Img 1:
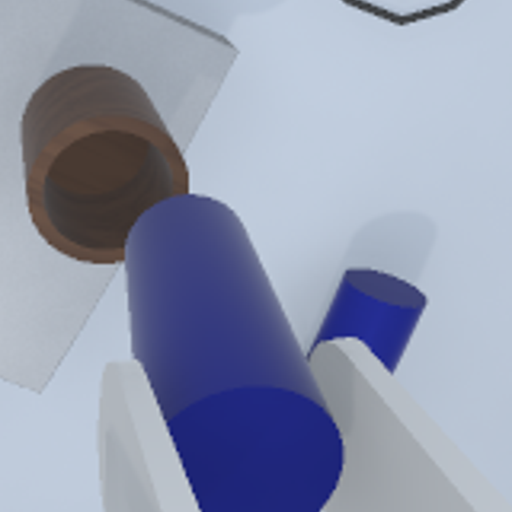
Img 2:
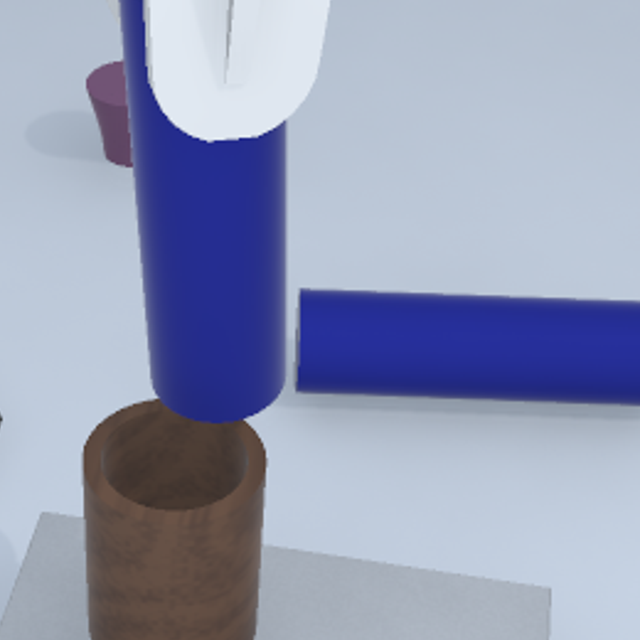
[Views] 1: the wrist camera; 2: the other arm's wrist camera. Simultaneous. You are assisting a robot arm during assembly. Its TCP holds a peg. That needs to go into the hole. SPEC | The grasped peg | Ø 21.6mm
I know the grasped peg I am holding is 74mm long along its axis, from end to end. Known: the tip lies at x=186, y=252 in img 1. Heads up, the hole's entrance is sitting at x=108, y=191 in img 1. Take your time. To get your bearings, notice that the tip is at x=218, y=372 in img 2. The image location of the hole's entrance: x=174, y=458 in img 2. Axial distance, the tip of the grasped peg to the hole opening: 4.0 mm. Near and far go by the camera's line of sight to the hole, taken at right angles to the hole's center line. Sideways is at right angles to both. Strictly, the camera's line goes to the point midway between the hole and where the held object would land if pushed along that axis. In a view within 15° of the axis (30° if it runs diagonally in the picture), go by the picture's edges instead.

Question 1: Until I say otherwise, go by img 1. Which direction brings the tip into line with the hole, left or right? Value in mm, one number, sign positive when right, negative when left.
-8.7
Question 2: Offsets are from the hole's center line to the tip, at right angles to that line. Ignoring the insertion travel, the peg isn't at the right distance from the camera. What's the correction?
Bring it closer to the camera.
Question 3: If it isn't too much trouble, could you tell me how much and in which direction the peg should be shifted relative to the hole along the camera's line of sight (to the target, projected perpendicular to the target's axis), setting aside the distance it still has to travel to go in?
14.9 mm toward the camera
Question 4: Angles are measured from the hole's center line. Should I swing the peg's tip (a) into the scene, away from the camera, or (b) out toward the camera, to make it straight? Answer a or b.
b
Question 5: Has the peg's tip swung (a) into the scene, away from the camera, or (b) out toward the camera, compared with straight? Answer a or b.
a
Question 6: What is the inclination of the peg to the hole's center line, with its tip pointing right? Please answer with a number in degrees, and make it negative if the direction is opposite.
3
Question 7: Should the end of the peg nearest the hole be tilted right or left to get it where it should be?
left
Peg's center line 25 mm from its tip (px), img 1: x=200, y=305
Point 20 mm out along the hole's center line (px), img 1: x=122, y=236
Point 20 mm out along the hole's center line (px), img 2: x=175, y=357
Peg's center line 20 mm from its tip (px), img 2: x=214, y=280
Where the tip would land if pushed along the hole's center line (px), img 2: x=217, y=391
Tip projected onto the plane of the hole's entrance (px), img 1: x=182, y=243
